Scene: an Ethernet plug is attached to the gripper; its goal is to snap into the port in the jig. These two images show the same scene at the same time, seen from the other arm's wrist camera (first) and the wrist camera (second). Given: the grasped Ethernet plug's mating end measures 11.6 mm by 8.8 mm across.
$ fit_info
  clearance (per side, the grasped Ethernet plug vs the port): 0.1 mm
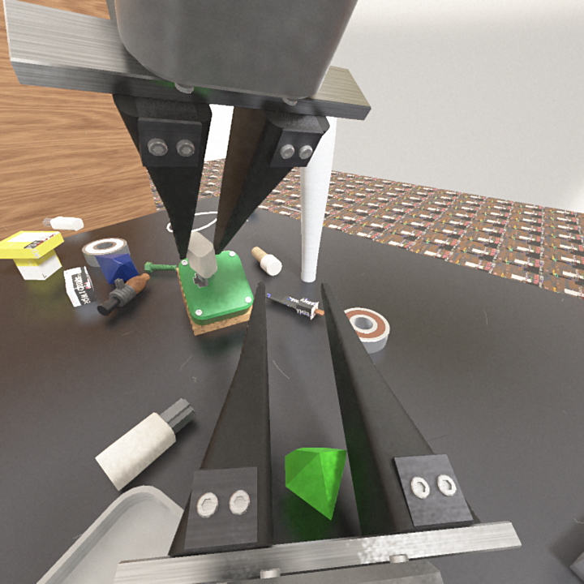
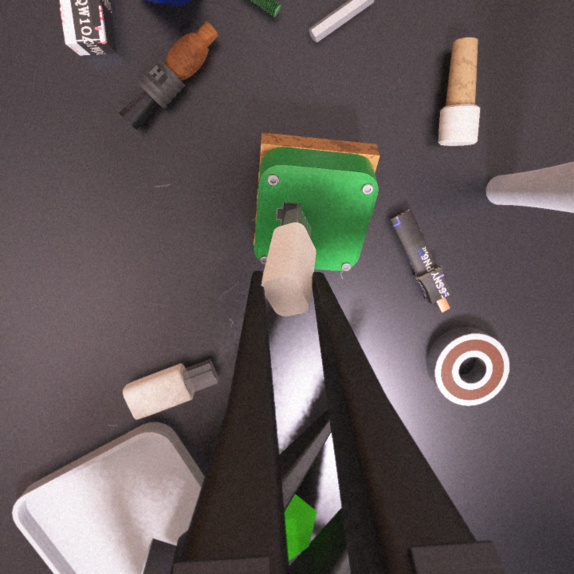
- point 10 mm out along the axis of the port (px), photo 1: (201, 273)
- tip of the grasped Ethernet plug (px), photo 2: (299, 219)
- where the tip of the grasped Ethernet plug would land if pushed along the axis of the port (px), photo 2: (299, 214)
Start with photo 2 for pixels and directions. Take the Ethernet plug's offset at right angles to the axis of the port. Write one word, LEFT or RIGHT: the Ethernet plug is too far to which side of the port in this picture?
RIGHT
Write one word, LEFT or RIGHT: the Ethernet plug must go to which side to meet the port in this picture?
LEFT
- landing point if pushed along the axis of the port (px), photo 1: (206, 277)
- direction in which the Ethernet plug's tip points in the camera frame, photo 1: [-0.16, 0.38, 0.91]
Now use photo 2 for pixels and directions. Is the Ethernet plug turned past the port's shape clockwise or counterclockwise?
counterclockwise
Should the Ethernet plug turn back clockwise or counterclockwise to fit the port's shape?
clockwise
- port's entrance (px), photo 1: (201, 279)
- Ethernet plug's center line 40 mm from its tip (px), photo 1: (199, 248)
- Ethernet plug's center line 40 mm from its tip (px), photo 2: (287, 285)
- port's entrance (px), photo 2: (290, 215)
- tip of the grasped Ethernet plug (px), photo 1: (206, 275)
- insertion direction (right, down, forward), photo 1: [-0.27, 0.40, 0.88]
